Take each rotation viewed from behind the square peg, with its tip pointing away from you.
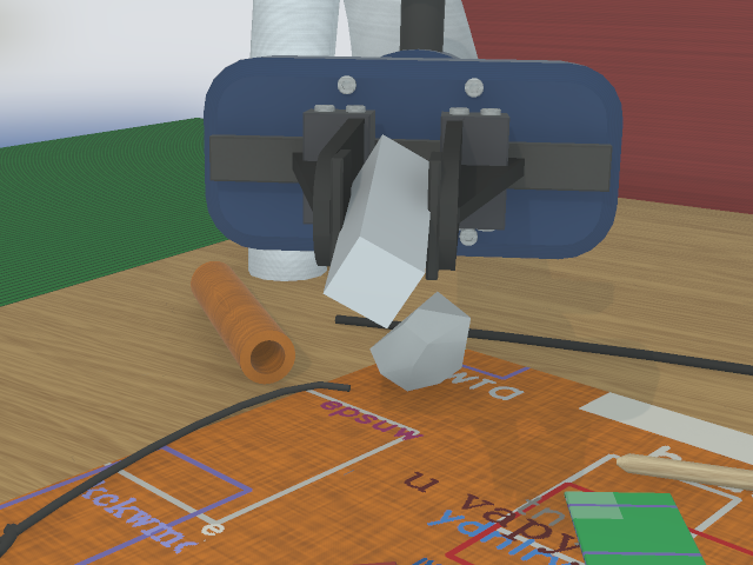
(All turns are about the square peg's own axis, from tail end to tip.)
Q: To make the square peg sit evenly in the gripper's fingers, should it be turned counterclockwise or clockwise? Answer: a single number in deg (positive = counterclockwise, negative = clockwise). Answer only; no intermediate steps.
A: -30

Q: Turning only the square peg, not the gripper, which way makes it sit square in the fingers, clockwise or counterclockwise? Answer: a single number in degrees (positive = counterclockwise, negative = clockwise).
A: -30
